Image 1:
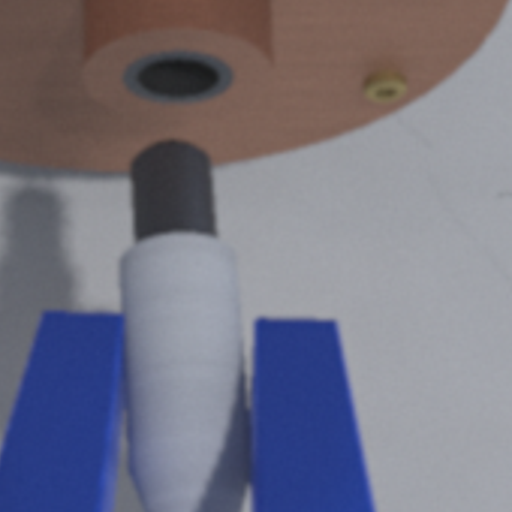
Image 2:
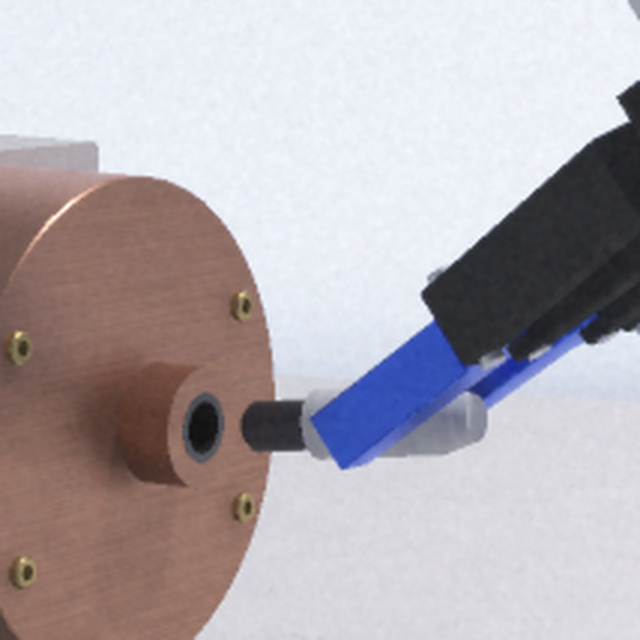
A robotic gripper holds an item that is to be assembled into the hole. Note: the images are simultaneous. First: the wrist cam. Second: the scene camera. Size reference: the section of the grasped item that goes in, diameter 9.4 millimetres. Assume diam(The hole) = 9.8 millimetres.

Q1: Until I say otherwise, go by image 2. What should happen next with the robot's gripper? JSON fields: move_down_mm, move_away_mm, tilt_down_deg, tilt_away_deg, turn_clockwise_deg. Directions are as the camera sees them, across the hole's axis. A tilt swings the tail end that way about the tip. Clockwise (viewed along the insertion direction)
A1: {"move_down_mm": 1.0, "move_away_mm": 1.3, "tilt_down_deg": 7, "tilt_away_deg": -1, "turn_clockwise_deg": 0}
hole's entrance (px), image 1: (178, 78)
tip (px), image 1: (170, 155)
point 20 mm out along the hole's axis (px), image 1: (180, 235)
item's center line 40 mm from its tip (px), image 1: (192, 484)
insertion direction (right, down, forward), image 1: [-0.01, -0.95, 0.31]
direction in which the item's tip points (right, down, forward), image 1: [-0.06, -0.90, 0.43]
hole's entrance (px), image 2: (203, 427)
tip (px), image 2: (250, 427)
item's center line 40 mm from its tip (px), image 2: (449, 419)
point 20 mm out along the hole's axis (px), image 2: (299, 437)
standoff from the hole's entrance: 10.5 mm
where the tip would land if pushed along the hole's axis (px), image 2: (200, 421)
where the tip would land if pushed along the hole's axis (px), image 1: (169, 73)

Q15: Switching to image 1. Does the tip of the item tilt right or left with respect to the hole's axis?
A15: left

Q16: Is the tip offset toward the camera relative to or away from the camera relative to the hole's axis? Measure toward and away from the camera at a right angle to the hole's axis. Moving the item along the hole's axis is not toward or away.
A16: toward
